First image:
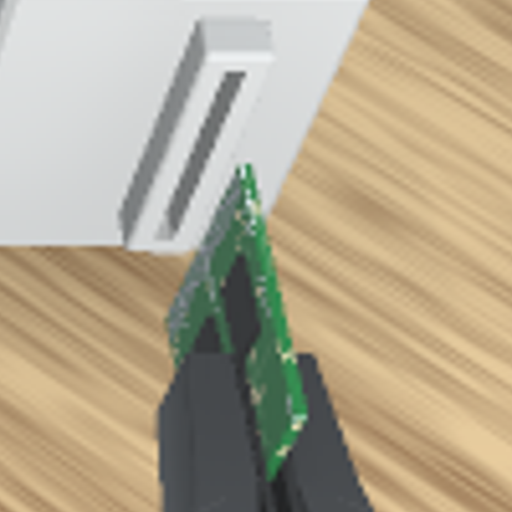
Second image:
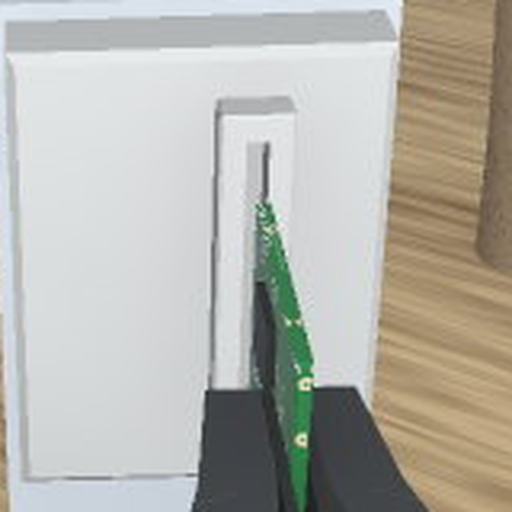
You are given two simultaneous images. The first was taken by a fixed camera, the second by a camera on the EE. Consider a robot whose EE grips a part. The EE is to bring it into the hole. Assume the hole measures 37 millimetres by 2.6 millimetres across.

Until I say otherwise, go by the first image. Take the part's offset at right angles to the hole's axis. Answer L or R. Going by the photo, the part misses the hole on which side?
L
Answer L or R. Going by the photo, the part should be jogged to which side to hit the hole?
R
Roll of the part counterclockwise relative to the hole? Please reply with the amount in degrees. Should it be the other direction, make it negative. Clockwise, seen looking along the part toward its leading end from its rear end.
0
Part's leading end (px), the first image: (206, 242)
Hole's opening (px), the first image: (198, 159)
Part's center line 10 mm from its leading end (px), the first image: (221, 314)
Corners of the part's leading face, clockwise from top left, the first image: (238, 163), (251, 163), (177, 316), (164, 316)
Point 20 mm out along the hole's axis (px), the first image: (228, 298)
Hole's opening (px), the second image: (252, 291)
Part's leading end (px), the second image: (257, 350)
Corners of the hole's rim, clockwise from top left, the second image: (246, 142), (270, 141), (258, 427), (237, 428)
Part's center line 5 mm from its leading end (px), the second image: (262, 373)
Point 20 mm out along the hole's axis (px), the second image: (272, 376)
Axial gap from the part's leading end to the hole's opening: 11.1 mm
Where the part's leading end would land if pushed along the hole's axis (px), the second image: (247, 304)
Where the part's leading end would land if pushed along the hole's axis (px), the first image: (190, 166)
